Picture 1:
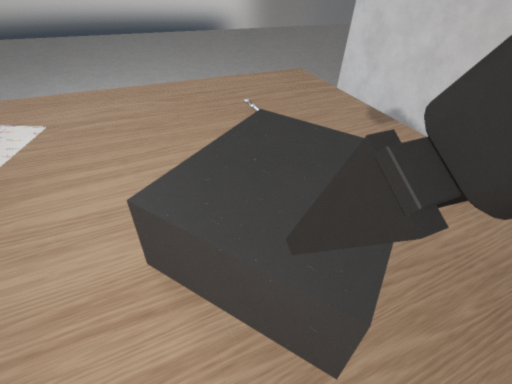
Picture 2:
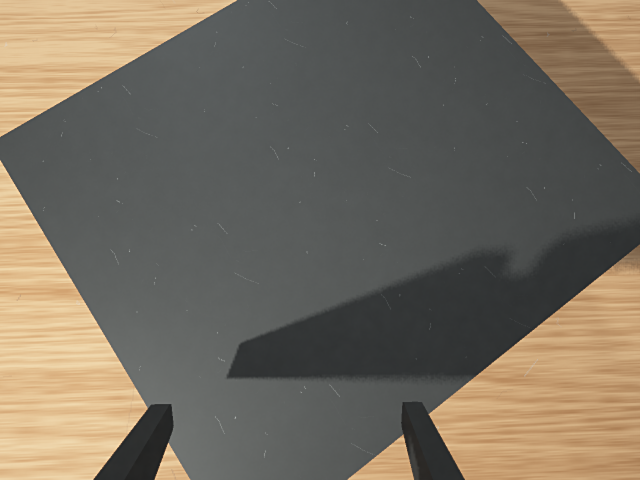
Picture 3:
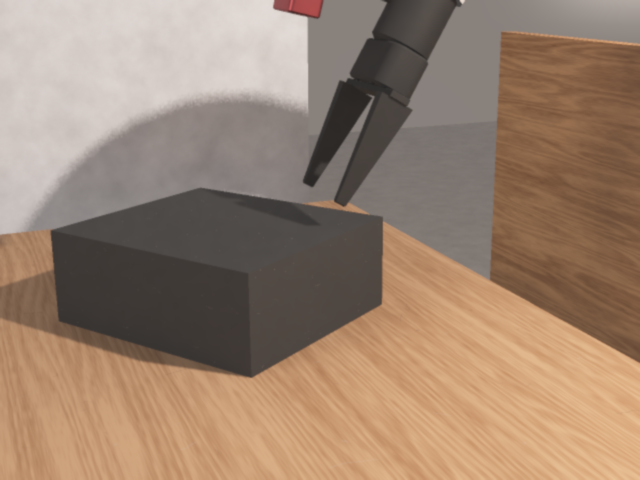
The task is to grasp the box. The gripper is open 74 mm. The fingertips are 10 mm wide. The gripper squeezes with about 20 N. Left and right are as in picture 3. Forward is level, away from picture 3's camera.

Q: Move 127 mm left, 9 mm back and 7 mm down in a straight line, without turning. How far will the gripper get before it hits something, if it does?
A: All the way
